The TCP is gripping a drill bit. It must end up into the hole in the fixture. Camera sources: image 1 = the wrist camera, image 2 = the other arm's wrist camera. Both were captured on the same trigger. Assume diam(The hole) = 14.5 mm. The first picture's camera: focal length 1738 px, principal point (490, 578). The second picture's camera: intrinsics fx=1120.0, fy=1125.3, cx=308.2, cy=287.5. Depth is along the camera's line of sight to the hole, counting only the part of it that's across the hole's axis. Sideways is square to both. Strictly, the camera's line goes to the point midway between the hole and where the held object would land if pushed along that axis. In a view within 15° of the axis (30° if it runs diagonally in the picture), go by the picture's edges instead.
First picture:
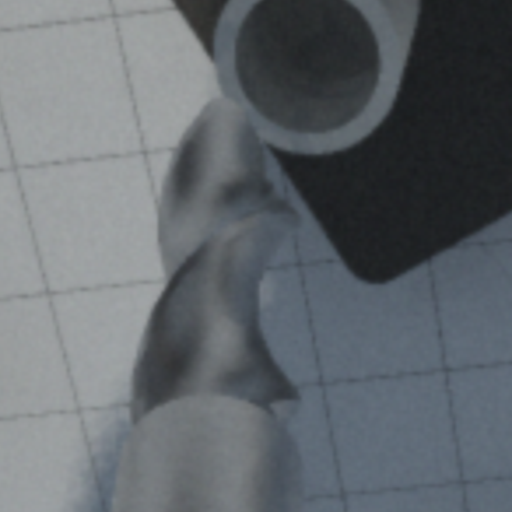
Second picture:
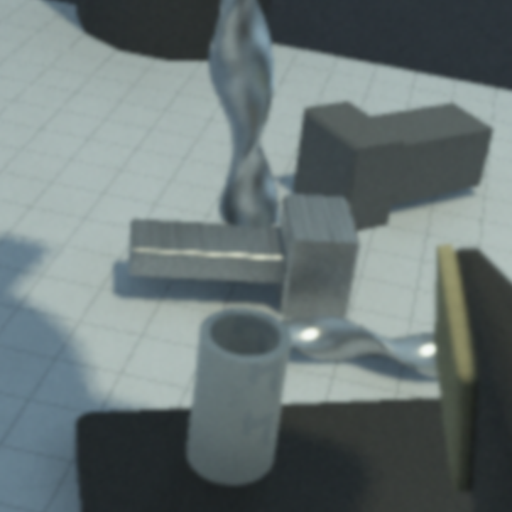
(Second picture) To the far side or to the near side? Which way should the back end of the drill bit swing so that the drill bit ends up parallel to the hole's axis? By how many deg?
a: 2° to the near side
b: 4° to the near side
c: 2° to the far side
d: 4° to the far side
d

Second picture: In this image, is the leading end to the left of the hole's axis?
Yes

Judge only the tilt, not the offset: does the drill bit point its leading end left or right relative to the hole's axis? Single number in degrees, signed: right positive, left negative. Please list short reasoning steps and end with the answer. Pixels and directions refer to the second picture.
Leading end at (249, 219)
30 mm back along its center line: (241, 76)
If it were straight, that would be at (267, 72)
The difference has a component of 24.4 px left
At about 5.67 px/mm, that's 24.4 / 5.67 = 4.3 mm
Its back end leans asin(4.3 / 30) = 8° that way, so its leading end points right
Answer: 8

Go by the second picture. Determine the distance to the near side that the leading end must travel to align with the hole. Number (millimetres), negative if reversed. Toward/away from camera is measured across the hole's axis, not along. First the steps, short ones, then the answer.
The second picture: leading end at (249, 219), hole at (245, 334)
The first picture: leading end at (234, 159), hole at (307, 60)
Let g be the gap along the axis, d the offset away from the second picture's camera, and s the offset to the right in the second picture
s ≈ -2.0 mm
In the second picture it looks 21.8 mm out along the axis: 0.82 g + 0.58 d = 21.8
In the first picture it looks -1.8 mm across the axis (right is positive): -0.7 d - 0.71 s = -1.8
Solving: g = 23.3 mm, d = 4.6 mm
Answer: 4.6
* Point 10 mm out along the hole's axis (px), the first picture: (295, 85)
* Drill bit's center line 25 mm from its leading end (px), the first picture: (225, 287)
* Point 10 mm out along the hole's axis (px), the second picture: (250, 292)
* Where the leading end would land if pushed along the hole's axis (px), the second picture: (237, 319)
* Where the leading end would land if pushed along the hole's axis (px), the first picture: (269, 94)

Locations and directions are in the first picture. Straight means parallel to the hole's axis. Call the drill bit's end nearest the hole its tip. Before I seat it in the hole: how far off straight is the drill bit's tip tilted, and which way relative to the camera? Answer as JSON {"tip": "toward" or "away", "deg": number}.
{"tip": "toward", "deg": 3}

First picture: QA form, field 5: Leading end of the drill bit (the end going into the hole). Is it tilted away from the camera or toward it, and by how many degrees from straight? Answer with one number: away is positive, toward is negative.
-3°
